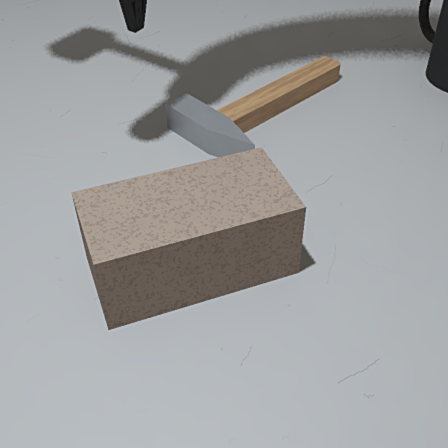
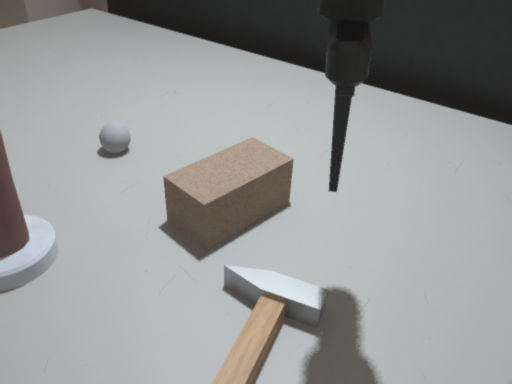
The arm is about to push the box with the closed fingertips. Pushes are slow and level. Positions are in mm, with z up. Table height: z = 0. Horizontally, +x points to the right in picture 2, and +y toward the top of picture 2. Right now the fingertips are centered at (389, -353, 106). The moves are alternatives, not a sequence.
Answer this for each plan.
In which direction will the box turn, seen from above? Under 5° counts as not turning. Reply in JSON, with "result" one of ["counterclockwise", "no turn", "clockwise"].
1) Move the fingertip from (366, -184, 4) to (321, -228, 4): {"result": "no turn"}
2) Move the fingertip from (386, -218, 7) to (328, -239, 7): {"result": "no turn"}
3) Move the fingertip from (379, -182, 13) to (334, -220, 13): {"result": "no turn"}
